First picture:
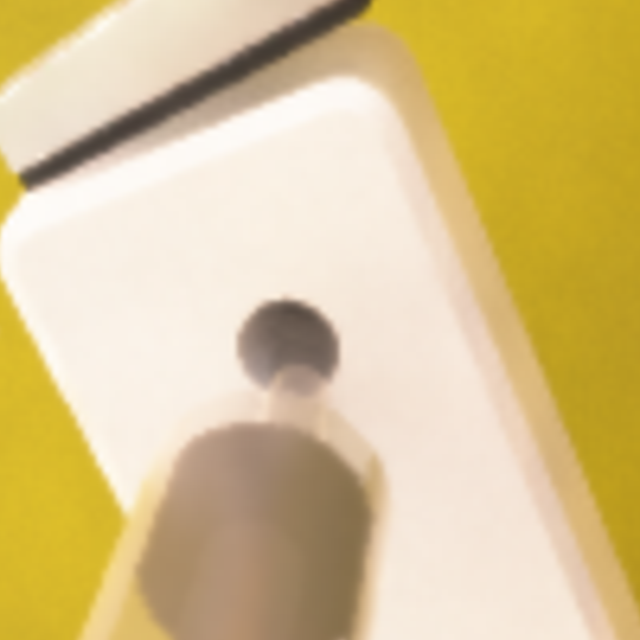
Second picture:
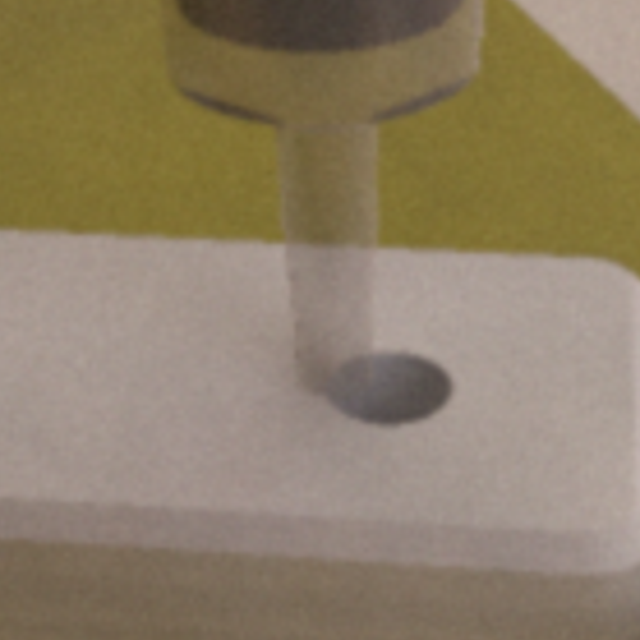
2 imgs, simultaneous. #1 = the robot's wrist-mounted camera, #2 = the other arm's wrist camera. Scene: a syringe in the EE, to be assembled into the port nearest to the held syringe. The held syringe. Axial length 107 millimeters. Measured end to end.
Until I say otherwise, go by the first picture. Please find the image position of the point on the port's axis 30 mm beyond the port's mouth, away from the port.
[239, 518]

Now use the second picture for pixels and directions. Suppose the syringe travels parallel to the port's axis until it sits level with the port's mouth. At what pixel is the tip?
[335, 377]

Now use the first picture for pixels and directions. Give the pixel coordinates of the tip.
[299, 394]

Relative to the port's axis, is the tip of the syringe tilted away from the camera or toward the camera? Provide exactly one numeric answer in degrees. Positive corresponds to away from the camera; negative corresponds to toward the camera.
0

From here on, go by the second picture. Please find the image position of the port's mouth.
[389, 387]

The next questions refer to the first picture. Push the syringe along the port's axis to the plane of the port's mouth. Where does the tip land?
[299, 393]

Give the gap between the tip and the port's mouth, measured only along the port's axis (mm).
0.1 mm

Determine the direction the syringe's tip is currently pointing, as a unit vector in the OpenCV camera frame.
[0.02, -0.55, 0.84]

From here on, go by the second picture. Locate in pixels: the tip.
[335, 375]

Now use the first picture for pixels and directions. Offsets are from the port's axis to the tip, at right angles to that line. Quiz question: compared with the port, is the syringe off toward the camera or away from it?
Away from it

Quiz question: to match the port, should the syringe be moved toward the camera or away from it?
Toward it

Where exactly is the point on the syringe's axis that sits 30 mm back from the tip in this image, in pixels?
[252, 568]

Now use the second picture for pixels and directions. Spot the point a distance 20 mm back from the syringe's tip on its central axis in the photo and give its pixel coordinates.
[323, 66]

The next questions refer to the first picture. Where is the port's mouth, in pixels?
[288, 349]
